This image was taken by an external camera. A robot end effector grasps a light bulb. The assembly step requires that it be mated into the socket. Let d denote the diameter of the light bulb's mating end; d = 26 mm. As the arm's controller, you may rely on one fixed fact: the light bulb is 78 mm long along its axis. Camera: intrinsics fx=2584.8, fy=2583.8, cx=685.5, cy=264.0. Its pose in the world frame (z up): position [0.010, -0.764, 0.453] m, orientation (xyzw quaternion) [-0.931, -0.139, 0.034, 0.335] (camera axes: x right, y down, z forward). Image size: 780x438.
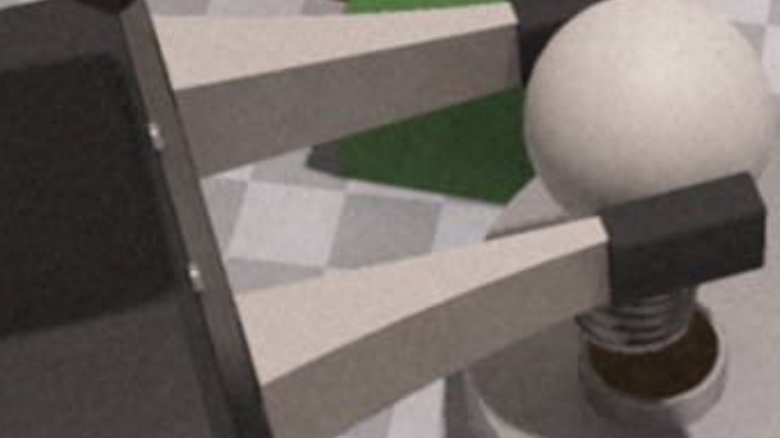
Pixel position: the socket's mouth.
(653, 346)

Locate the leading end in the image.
(631, 306)

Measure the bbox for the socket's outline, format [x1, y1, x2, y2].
[587, 294, 718, 399]

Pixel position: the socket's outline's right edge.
(719, 348)

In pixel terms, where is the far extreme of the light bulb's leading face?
(633, 261)

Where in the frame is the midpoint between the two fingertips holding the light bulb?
(705, 109)

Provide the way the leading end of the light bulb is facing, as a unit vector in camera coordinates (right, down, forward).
[-0.07, 0.64, 0.76]

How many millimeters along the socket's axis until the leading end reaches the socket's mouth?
8.7 mm

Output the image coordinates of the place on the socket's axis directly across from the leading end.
(654, 320)

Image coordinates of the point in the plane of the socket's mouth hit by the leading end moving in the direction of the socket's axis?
(631, 332)

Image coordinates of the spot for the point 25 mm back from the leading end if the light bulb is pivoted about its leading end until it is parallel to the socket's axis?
(633, 226)

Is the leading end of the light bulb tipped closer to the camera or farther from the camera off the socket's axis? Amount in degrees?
1° closer

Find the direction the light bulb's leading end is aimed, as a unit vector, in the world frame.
[-0.04, -0.03, -1.00]

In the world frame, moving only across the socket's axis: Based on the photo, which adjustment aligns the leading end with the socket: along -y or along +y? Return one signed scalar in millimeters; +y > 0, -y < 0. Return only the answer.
-2.0

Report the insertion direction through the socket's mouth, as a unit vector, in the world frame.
[0.00, 0.00, -1.00]

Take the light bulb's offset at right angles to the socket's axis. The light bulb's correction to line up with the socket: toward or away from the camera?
Toward

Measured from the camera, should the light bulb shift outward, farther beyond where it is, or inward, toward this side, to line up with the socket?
Inward

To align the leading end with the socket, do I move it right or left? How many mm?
4.5 mm right

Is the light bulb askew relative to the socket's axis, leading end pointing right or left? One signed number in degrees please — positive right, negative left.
-3

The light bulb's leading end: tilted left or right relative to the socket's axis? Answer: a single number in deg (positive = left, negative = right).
+3
